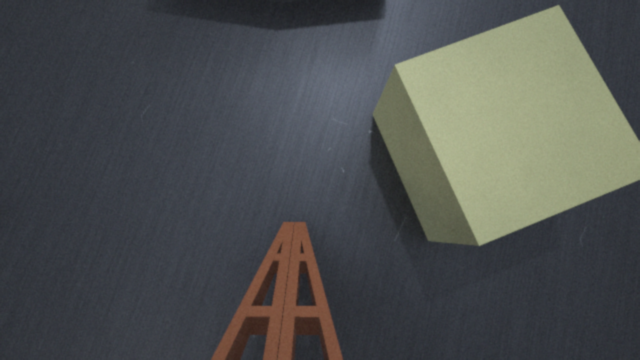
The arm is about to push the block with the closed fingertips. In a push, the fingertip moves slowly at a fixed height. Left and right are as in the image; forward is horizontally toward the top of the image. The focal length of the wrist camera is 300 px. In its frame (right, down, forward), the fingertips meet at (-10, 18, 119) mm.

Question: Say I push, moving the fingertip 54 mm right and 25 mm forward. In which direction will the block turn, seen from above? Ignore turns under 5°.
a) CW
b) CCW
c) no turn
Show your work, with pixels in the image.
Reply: The push goes from (294, 225) to (427, 163).
In the image, it goes mostly right.
The center of mass is at (485, 137). Projected to the push's height, it's at (470, 146).
The push's line passes through the center of mass.
Pushing right, through the center of mass, slides it with almost no turn.
Answer: c
